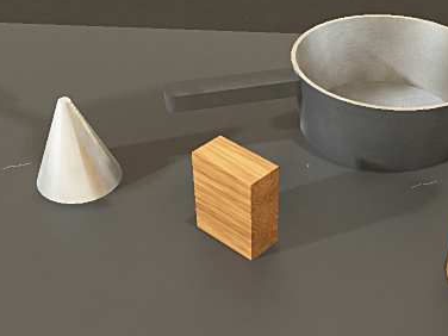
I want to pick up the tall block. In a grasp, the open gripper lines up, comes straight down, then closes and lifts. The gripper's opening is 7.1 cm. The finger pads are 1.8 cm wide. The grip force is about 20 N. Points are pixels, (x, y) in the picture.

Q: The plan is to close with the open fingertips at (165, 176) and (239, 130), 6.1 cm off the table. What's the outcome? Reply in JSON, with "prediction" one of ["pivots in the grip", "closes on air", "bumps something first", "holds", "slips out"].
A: {"prediction": "holds"}
